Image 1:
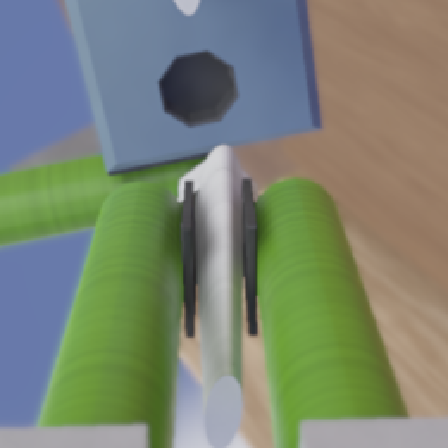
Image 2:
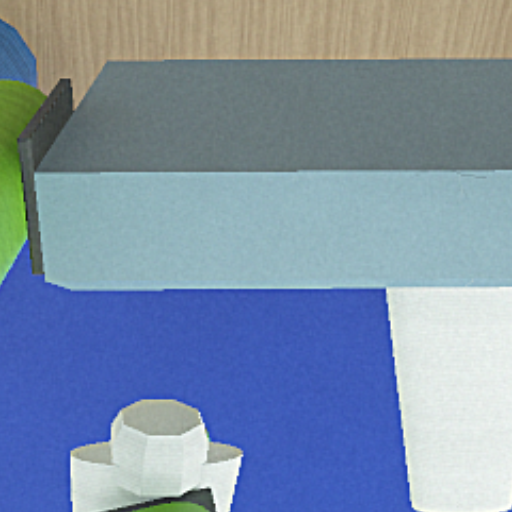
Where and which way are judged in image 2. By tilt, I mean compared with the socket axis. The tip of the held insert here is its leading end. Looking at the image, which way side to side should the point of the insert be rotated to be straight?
Left

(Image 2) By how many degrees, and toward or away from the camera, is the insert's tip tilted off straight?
5.2 degrees, away from the camera.

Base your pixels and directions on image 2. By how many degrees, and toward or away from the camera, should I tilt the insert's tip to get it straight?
5.2 degrees, toward the camera.

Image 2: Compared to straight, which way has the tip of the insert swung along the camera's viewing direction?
Away from the camera

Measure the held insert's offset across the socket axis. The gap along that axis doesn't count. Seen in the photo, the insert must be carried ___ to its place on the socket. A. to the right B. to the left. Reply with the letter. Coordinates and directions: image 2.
A
